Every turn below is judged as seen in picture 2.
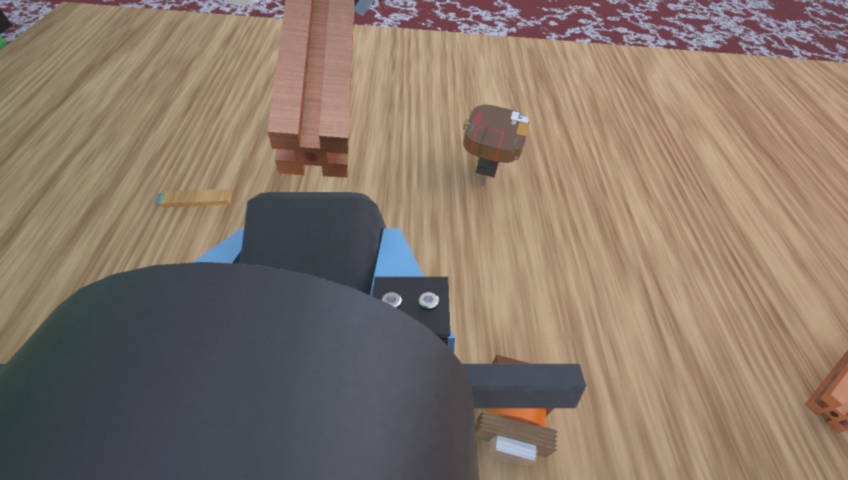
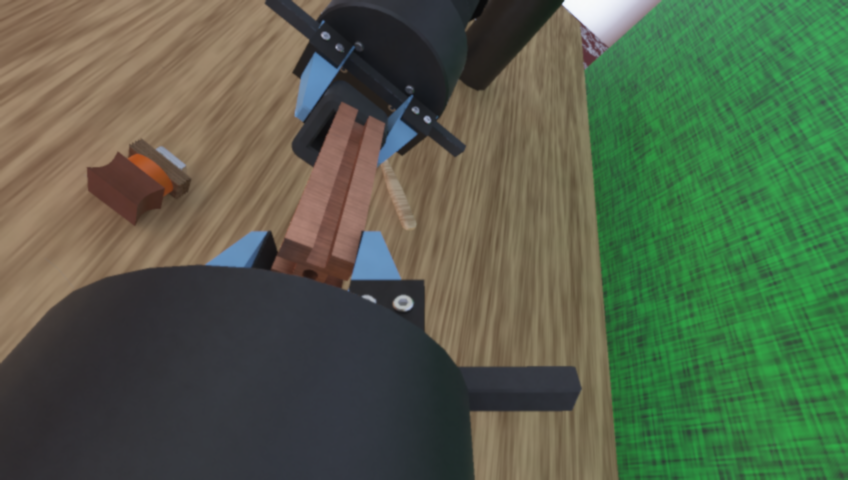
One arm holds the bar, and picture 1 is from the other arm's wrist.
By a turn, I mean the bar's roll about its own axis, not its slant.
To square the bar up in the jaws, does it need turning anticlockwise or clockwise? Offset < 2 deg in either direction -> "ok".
anticlockwise

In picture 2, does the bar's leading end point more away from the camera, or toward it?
away

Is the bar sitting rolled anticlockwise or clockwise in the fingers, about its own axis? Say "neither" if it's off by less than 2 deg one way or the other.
clockwise

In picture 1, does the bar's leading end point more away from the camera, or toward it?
toward
